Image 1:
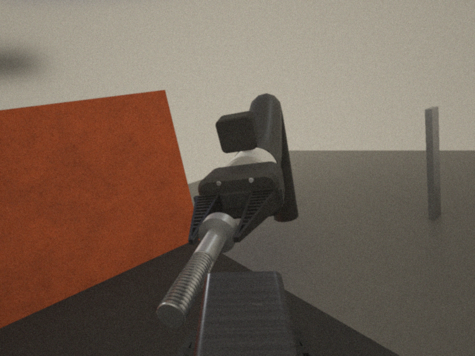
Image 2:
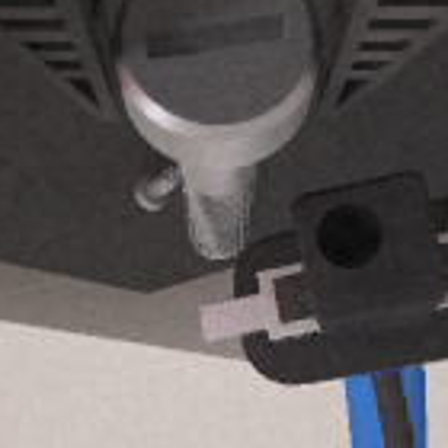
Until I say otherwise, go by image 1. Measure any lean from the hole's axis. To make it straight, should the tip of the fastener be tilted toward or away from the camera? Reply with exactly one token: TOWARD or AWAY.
AWAY
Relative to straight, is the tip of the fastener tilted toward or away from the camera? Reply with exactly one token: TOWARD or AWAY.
TOWARD
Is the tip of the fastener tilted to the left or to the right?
The tip is tilted to the left.
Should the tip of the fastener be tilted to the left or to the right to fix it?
The tip should be tilted to the right.
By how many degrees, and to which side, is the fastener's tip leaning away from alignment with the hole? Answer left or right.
13 degrees, left
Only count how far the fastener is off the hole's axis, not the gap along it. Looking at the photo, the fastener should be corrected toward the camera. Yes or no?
Yes
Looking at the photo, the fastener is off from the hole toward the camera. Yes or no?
No
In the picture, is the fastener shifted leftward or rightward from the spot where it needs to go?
It's shifted leftward.
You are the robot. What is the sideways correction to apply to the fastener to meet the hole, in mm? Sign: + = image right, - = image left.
+31.2 mm
